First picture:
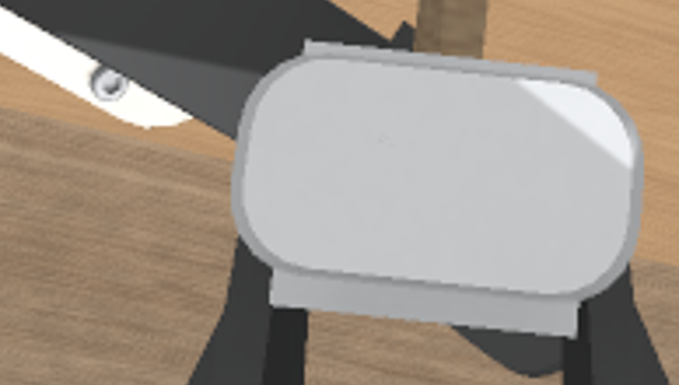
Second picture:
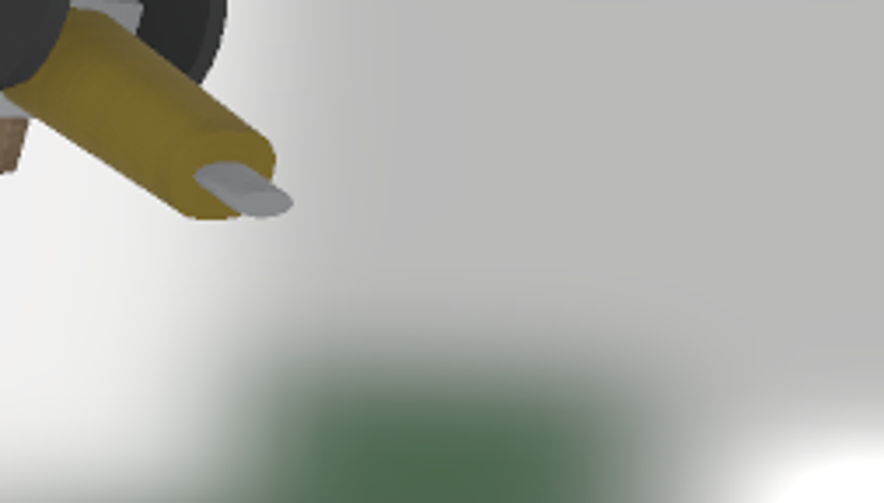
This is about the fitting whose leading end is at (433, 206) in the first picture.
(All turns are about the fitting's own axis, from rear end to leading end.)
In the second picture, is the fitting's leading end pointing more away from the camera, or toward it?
Toward

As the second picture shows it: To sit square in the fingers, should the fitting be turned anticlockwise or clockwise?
Clockwise

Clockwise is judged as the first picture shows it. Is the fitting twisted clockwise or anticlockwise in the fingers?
Clockwise

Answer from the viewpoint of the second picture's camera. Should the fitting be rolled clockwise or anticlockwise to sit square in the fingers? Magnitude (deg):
Clockwise, 5°
